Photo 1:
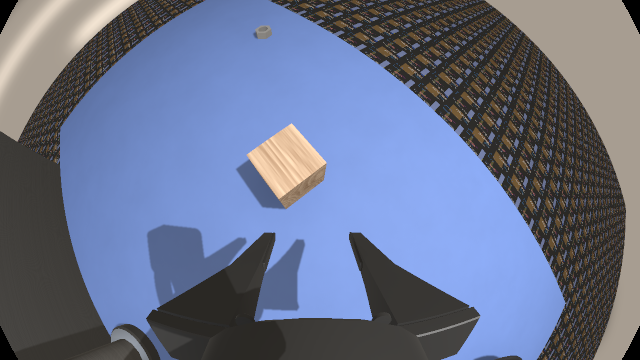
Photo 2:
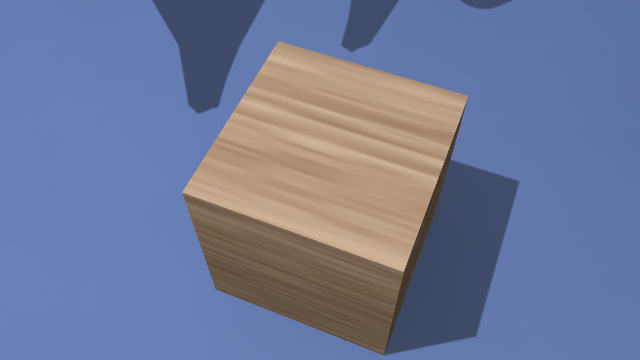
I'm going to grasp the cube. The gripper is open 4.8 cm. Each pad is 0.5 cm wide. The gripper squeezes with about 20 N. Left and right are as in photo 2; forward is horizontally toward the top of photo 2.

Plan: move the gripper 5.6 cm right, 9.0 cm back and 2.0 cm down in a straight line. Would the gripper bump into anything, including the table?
No.
